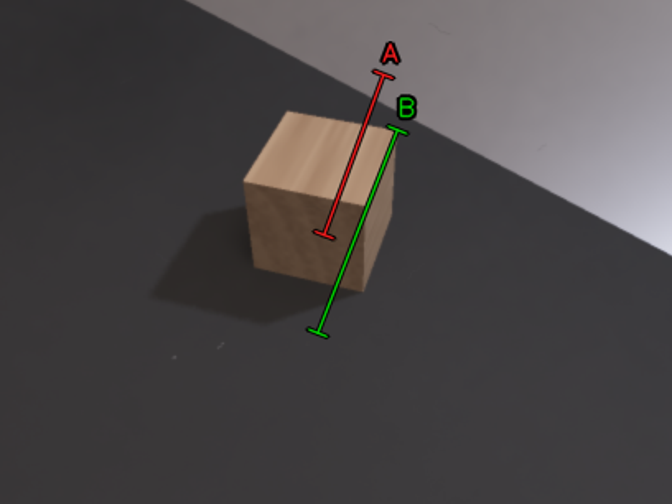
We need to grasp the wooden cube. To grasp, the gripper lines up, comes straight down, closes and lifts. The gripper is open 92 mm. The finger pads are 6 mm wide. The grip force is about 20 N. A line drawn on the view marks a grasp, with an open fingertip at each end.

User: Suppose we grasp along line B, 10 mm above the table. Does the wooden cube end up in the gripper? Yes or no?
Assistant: Yes
